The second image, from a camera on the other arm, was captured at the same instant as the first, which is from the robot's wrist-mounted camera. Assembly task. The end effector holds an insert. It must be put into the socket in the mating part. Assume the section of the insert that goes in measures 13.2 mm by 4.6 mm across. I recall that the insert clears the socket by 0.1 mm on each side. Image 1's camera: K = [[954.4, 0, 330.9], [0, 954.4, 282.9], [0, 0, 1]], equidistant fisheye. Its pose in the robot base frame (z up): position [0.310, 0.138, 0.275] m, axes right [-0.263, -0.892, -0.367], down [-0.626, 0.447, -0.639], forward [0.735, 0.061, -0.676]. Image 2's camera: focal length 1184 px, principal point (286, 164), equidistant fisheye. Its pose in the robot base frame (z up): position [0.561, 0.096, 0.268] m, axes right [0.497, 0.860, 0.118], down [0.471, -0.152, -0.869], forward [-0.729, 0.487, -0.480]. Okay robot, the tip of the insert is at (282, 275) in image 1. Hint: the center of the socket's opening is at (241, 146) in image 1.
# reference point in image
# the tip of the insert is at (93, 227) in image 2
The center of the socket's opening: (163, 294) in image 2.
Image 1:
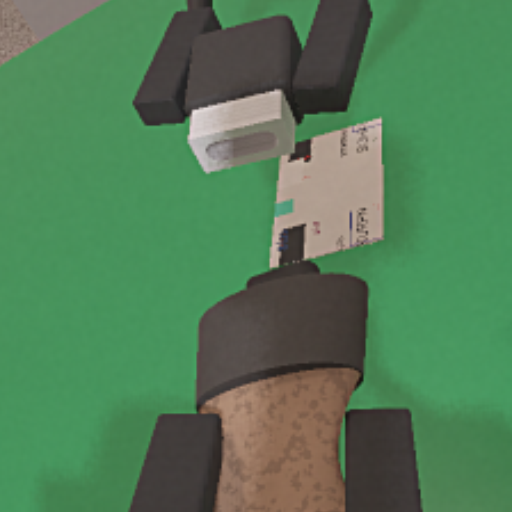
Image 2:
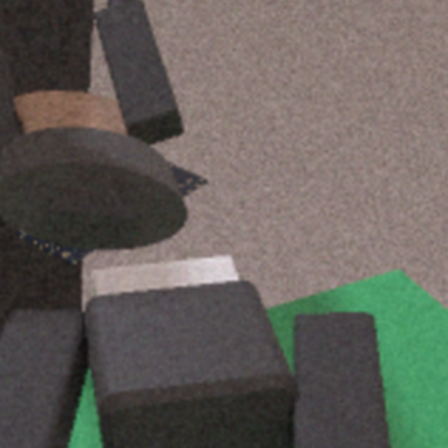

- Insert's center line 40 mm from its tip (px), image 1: (271, 504)
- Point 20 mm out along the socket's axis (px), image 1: (236, 230)
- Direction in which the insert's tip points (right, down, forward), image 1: [0.01, -0.80, 0.60]
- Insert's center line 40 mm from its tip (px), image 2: (82, 124)
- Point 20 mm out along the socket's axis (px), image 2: (144, 222)
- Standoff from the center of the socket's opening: 28.1 mm
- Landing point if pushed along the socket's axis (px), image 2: (111, 327)
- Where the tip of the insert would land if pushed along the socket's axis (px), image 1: (285, 153)
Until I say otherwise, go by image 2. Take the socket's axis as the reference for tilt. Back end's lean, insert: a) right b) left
a
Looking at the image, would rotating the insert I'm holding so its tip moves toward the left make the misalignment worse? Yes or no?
Yes
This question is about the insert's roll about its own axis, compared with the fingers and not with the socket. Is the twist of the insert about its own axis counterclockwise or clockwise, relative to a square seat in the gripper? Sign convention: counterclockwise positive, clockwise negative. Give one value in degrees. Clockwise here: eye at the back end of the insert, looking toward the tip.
26
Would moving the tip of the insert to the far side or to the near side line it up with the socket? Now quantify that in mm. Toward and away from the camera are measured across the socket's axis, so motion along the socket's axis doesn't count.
Near side, 3.1 mm
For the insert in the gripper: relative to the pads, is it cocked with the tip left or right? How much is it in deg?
Left, 1°
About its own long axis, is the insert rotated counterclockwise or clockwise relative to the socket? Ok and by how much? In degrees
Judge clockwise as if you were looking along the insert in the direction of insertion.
Counterclockwise, 12°
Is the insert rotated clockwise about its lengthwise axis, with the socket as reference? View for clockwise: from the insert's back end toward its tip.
No
